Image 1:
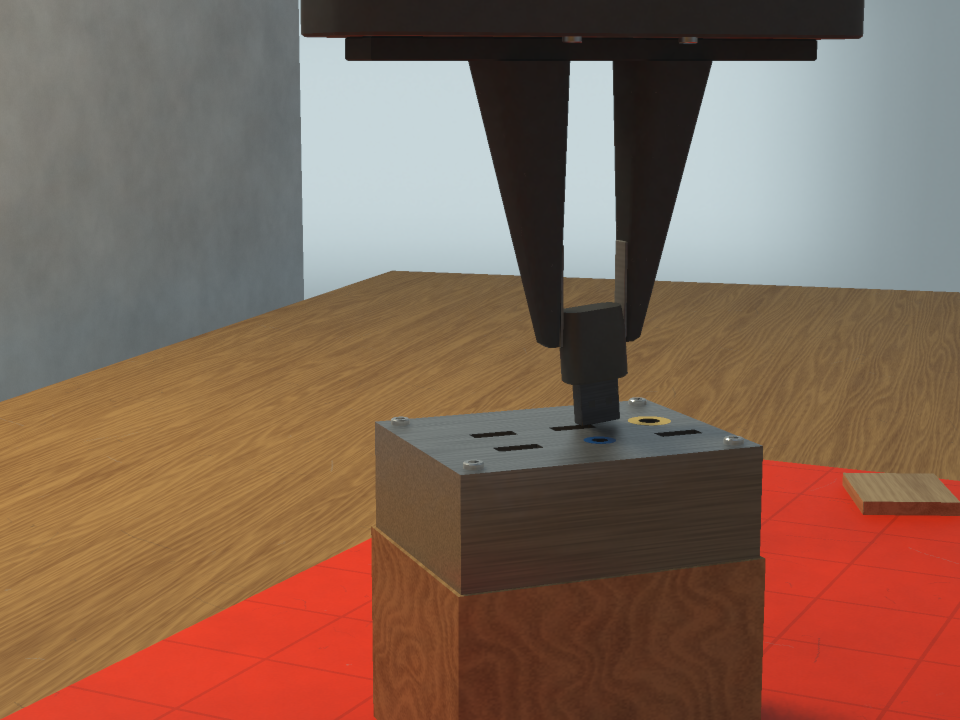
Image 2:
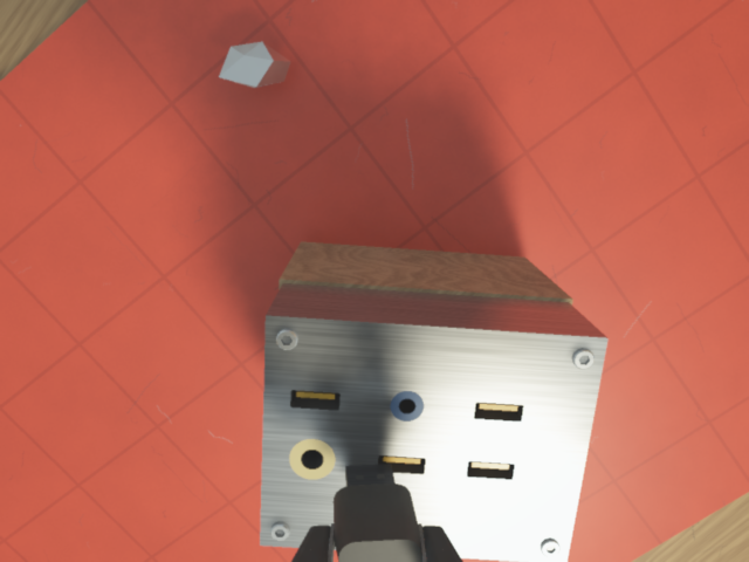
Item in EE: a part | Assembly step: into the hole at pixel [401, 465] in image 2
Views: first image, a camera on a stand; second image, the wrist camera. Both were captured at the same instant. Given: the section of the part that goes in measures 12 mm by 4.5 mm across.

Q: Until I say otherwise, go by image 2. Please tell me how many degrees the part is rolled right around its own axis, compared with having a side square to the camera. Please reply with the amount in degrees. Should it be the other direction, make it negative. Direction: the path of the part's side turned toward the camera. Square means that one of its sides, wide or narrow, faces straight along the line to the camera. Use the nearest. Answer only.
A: 7
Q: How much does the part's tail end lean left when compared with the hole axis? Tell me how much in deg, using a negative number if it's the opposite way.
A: -5
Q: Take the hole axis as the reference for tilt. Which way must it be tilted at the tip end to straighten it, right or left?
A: right
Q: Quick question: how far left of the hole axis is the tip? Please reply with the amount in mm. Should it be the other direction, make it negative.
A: 8.7
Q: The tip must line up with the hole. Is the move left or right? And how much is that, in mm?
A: 8.7 mm right
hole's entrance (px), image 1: [572, 427]
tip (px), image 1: [597, 421]
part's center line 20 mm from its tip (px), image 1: [593, 349]
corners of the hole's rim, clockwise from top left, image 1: [548, 427], [589, 424], [597, 427], [555, 431]
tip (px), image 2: [368, 471]
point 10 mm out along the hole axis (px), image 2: [403, 487]
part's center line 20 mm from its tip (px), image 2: [375, 521]
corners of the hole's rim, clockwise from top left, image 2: [378, 455], [426, 458], [424, 474], [377, 471]
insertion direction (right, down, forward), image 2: [0.00, -0.26, 0.96]
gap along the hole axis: 0.6 mm
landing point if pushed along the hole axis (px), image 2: [368, 470]
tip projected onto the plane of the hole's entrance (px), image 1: [597, 423]
